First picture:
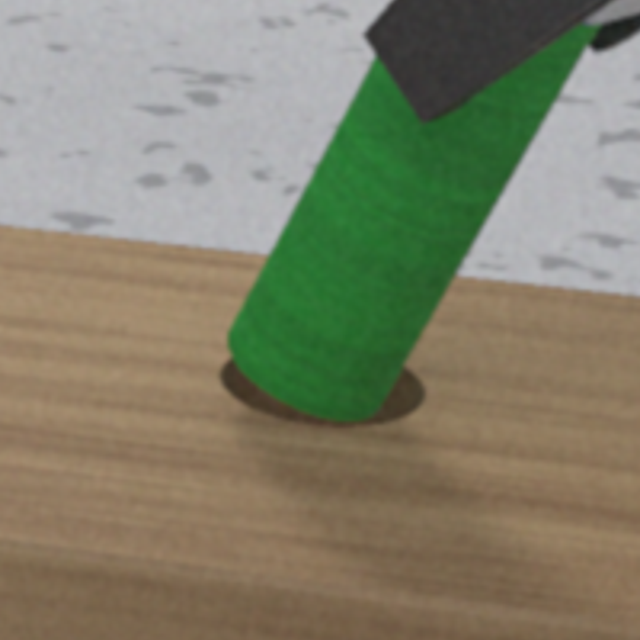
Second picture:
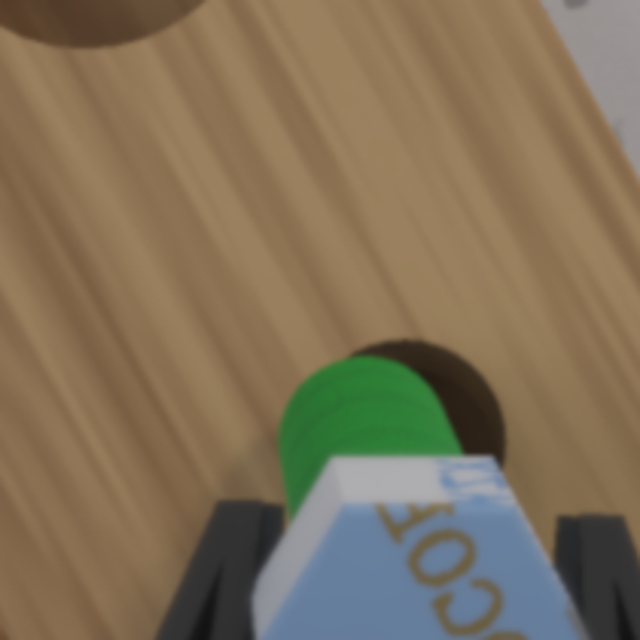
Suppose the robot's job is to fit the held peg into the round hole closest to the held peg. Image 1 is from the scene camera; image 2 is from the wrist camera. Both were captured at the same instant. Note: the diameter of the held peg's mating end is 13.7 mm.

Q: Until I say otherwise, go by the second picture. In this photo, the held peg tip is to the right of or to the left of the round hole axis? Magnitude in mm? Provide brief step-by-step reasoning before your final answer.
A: Lower end at (363, 440), round hole at (404, 441)
Gap along the axis ≈ 2.5 mm
Pushed straight in, it lands at (363, 443)
Its miss has a component of 40.6 px left
Scale that way ≈ 12.26 px/mm
Offset = 40.6 / 12.26 = 3.3 mm
=> Left, 3.3 mm

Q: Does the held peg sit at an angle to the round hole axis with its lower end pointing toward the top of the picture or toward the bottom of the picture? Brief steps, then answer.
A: Lower end at (363, 440)
30 mm back along its center line: (395, 545)
If it were straight, that would be at (353, 397)
The difference has a component of 146.2 px toward the bottom of the picture
At about 14.63 px/mm, that's 146.2 / 14.63 = 10.0 mm
Its tail end leans asin(10.0 / 30) = 19° that way, so its lower end points toward the top of the picture
=> Up

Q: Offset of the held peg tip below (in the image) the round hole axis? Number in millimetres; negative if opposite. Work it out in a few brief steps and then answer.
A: Lower end at (363, 440), round hole at (404, 441)
Gap along the axis ≈ 2.5 mm
Pushed straight in, it lands at (363, 443)
Its miss has a component of 2.2 px toward the bottom of the picture
Scale that way ≈ 12.28 px/mm
Offset = 2.2 / 12.28 = 0.2 mm
=> 0.2

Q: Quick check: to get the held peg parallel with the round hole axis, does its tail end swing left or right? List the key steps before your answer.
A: Lower end at (363, 440)
30 mm back along its center line: (395, 545)
If it were straight, that would be at (353, 397)
The difference has a component of 41.1 px right
At about 14.61 px/mm, that's 41.1 / 14.61 = 2.8 mm
Its tail end leans asin(2.8 / 30) = 5° that way, so its lower end points left
=> Left

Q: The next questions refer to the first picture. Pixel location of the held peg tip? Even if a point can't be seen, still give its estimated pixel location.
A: (304, 367)

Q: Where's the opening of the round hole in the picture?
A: (322, 383)

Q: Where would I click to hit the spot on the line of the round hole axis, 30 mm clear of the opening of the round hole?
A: (362, 37)

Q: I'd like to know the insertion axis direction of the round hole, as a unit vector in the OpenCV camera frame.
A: [0.00, 0.90, 0.44]

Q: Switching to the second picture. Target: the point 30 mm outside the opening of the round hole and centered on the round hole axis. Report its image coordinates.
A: (402, 398)

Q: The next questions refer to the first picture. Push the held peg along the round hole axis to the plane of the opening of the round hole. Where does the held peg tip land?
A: (301, 395)

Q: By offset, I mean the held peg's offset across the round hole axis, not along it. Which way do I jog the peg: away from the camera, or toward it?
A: away

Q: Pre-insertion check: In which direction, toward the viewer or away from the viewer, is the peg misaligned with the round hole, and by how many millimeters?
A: Toward the viewer, 2.9 mm

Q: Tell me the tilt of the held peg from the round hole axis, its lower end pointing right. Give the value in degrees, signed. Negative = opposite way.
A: -19
